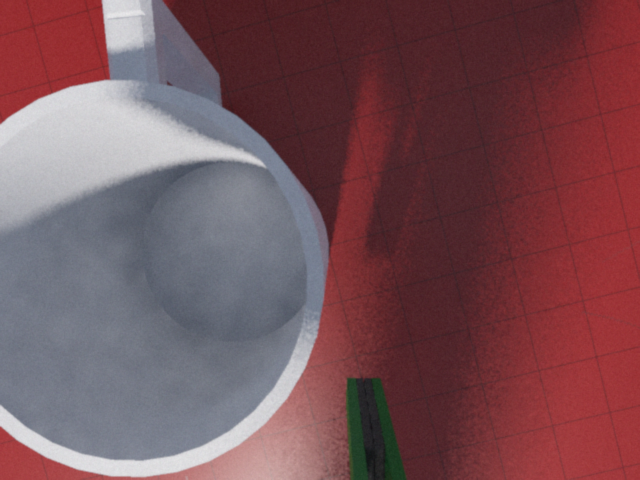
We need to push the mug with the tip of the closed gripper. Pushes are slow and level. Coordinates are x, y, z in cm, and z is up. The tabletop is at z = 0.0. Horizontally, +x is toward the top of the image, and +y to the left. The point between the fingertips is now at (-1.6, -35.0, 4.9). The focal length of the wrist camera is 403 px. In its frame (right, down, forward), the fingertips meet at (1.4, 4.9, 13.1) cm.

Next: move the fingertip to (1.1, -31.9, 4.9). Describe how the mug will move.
It slides along with almost no turn.

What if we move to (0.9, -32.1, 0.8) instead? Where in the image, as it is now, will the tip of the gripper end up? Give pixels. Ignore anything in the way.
(287, 295)

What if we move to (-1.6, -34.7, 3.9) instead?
(352, 380)

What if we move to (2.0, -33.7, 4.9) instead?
(321, 284)

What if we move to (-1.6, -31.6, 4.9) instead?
(256, 390)

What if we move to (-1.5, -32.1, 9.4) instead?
(239, 474)

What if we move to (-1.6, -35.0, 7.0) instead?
(368, 425)
